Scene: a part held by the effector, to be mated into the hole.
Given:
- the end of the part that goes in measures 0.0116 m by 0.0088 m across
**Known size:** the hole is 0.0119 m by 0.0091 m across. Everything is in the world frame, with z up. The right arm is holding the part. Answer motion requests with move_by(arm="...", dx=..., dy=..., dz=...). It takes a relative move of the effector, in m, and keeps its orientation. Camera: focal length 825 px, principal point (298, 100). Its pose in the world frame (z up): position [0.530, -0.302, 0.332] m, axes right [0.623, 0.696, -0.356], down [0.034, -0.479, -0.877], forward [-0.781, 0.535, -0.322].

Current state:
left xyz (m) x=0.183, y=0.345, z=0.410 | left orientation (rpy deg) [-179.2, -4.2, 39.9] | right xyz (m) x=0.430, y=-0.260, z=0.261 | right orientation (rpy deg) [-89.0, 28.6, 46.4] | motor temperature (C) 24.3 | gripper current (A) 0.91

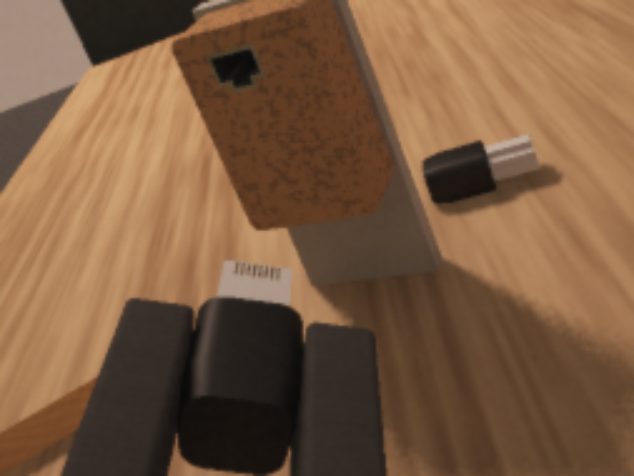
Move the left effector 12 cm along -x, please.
move_by(arm="left", dx=-0.120, dy=0.000, dz=0.000)
